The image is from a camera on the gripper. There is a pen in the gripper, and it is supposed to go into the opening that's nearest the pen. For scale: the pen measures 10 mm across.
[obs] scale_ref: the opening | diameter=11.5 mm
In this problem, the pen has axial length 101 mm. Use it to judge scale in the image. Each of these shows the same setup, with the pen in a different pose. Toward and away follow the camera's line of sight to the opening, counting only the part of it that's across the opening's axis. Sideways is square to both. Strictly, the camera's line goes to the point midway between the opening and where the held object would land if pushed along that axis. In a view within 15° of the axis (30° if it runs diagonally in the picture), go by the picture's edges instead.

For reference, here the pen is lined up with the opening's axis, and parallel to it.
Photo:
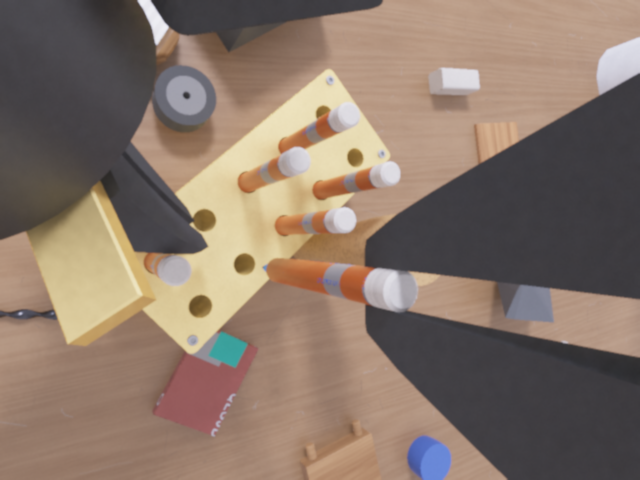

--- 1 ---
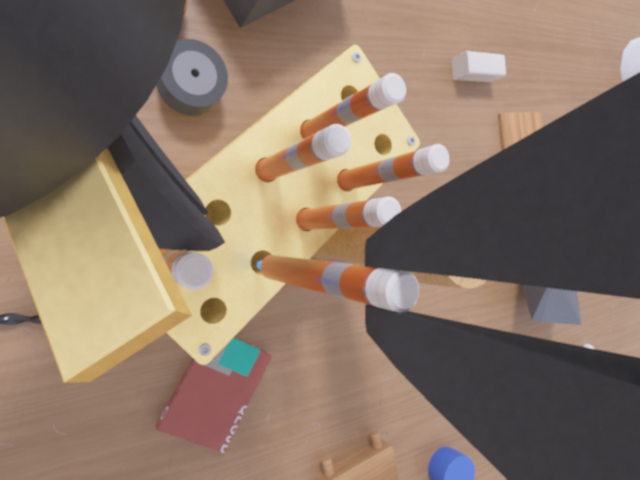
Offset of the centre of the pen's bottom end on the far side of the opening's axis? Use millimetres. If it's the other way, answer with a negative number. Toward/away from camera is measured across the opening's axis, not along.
-3
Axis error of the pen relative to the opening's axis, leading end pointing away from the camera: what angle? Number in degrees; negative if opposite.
-1
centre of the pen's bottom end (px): (256, 264)
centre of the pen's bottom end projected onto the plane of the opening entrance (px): (255, 264)

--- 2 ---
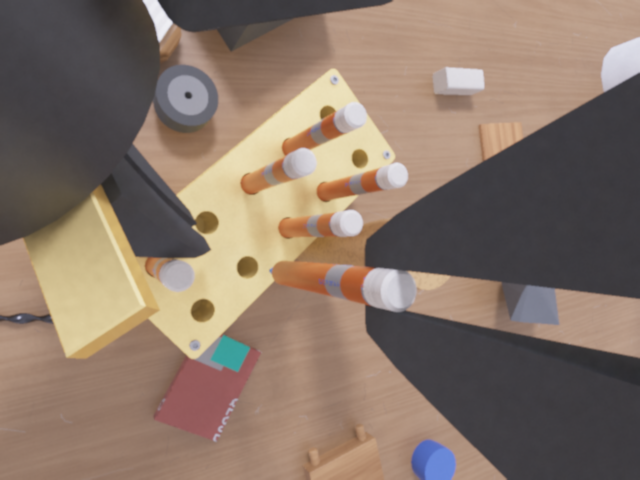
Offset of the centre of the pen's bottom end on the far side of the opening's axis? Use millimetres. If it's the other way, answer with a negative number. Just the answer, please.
3
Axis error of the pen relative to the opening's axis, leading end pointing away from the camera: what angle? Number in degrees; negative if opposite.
2
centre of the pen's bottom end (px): (269, 270)
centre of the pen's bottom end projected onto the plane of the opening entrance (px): (253, 267)

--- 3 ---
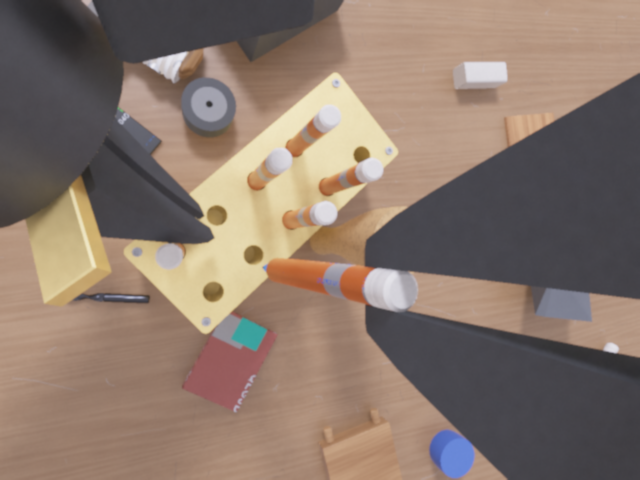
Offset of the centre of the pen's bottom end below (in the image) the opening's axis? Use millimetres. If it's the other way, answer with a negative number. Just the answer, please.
4
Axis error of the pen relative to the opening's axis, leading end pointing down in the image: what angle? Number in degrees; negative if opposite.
0
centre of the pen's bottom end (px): (263, 267)
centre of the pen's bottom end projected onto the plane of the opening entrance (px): (248, 261)

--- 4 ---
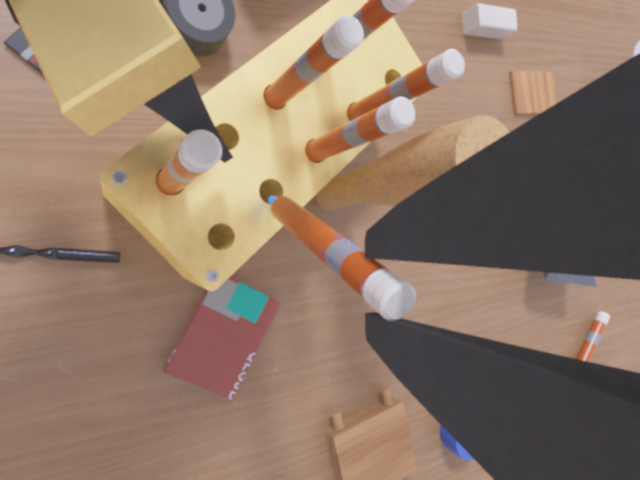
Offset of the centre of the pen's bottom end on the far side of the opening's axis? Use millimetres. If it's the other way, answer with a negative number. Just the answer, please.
-2
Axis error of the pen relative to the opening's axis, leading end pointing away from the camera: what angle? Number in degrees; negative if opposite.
7
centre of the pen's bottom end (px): (268, 196)
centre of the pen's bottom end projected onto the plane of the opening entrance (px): (268, 196)

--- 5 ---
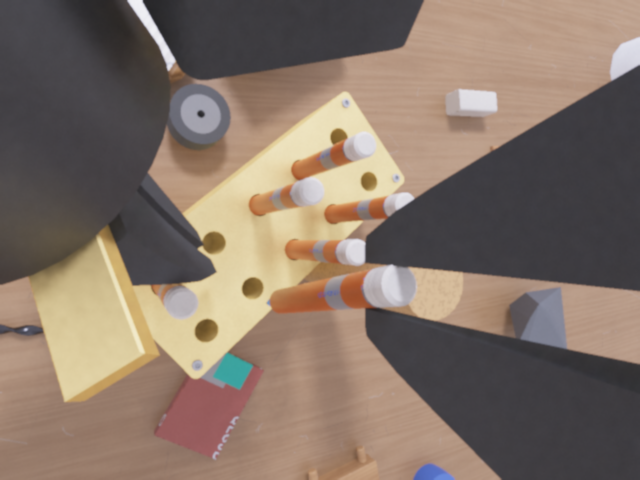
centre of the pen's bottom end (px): (267, 303)
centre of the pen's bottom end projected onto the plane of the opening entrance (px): (251, 296)

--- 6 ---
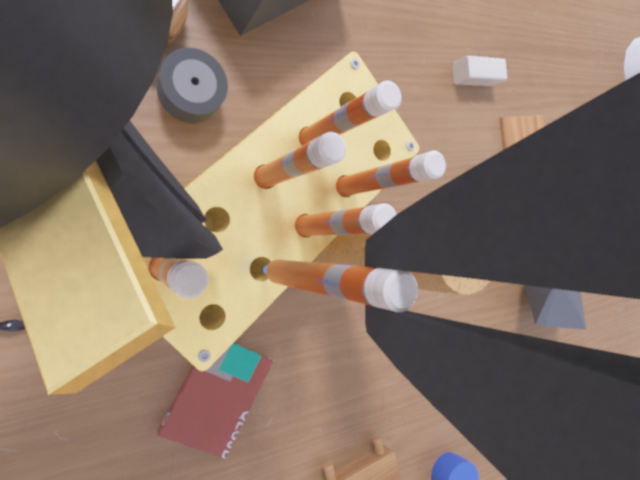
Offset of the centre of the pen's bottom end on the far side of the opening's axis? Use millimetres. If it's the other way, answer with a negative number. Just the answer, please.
0
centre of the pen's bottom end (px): (263, 269)
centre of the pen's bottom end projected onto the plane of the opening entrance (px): (261, 268)
